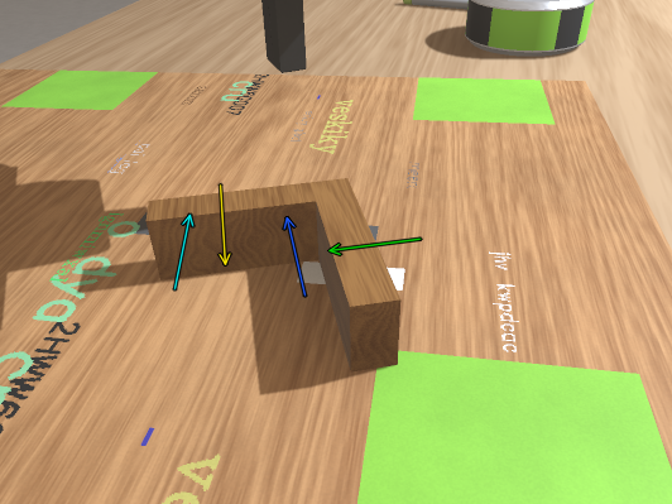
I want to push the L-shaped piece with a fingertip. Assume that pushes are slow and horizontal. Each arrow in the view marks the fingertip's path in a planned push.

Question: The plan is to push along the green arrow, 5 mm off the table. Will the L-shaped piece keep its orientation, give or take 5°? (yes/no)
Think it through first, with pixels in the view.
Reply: The push goes from (420, 239) to (329, 250).
In the view, it goes mostly left.
The center of mass is at (296, 248). Projected to the push's height, it's at (297, 266).
The push's line passes above the center of mass.
Pushing left, above the center of mass, turns it counterclockwise.
Answer: no
